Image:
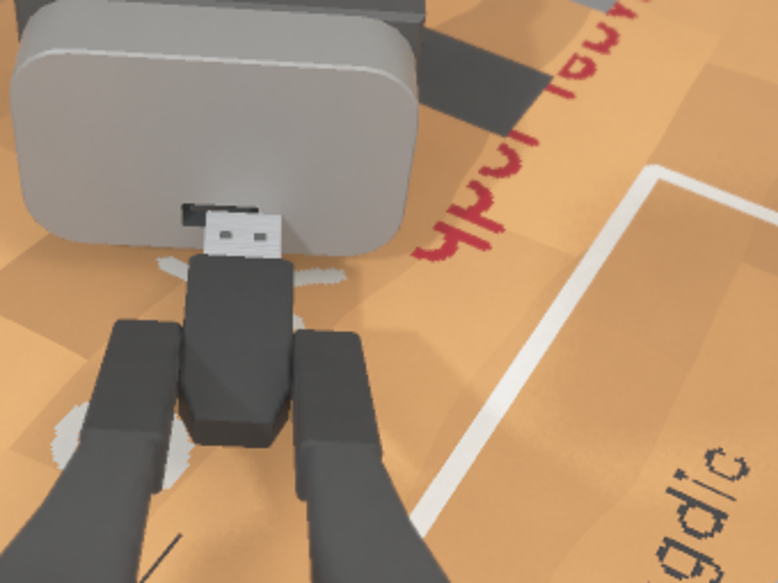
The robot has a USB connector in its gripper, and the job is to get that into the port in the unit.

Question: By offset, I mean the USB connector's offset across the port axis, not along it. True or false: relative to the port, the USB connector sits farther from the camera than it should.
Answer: True
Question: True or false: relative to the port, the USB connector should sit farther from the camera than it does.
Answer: False
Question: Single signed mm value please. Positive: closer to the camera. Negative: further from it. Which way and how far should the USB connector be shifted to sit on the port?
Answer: 1
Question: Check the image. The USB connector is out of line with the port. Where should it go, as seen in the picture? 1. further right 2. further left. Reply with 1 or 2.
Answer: 2
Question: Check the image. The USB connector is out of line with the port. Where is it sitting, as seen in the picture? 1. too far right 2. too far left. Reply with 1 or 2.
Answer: 1
